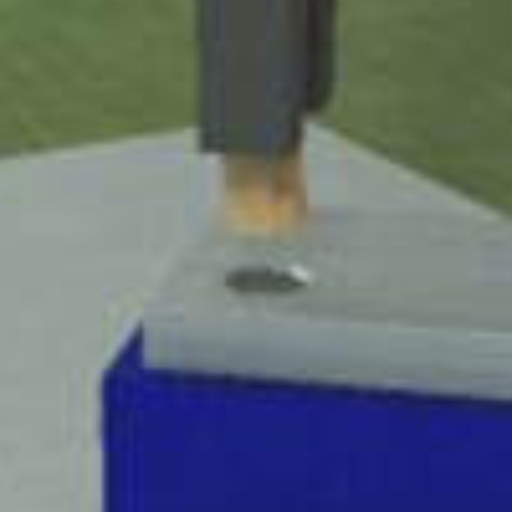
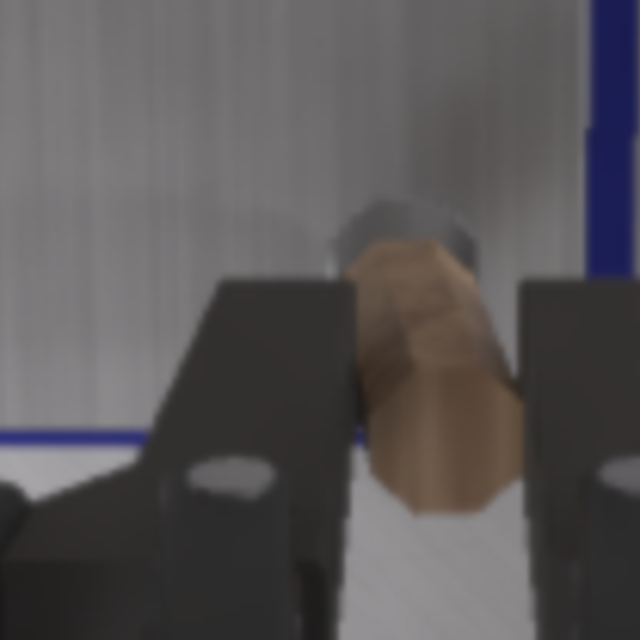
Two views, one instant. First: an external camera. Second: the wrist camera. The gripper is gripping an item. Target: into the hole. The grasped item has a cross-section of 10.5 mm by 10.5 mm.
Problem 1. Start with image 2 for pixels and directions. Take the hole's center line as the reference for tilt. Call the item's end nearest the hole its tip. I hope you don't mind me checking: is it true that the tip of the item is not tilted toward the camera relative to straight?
No
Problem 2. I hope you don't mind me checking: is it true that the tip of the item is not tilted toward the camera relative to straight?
No
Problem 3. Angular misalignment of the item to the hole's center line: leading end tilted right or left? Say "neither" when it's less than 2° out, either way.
left
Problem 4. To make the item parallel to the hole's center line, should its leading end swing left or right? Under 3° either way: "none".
right
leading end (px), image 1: (265, 219)
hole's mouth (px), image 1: (264, 279)
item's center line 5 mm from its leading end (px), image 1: (264, 185)
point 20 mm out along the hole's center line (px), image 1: (267, 138)
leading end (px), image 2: (404, 304)
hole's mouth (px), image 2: (405, 270)
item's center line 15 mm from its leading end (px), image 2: (428, 377)
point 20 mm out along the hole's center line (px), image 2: (402, 353)
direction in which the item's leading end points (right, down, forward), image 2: [-0.13, -0.23, 0.96]
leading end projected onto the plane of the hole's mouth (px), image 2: (405, 270)
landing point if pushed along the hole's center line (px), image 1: (264, 279)
